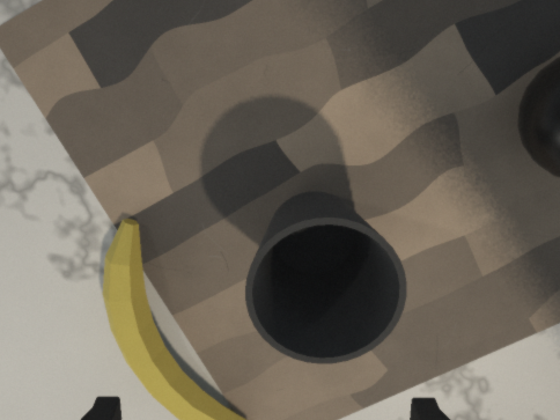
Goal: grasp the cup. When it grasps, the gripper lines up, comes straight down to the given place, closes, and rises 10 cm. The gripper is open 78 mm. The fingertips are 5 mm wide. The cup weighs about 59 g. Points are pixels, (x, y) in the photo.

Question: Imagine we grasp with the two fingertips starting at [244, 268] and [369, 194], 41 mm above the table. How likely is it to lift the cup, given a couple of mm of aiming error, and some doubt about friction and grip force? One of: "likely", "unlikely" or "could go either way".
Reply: likely
